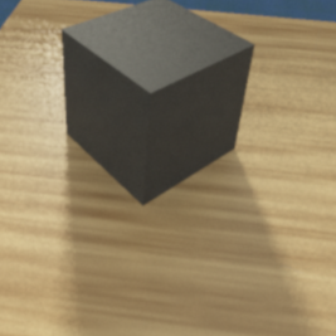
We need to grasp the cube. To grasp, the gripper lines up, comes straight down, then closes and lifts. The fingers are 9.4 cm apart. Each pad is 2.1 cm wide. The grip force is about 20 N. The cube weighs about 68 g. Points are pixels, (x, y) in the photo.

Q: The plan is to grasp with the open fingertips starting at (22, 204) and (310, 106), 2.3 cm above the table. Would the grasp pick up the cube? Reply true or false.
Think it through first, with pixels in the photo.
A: Way in: clear.
The fingers overlap it by 1.9 cm from their tips.
They meet a corner or a slope.
That's too steep for friction to hold.
Answer: false
